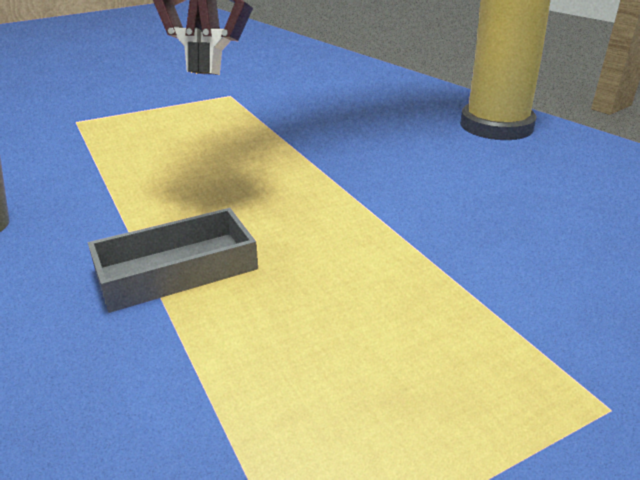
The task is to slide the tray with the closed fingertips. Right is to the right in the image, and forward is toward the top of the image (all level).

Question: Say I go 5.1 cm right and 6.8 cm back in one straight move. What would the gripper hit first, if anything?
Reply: Nothing
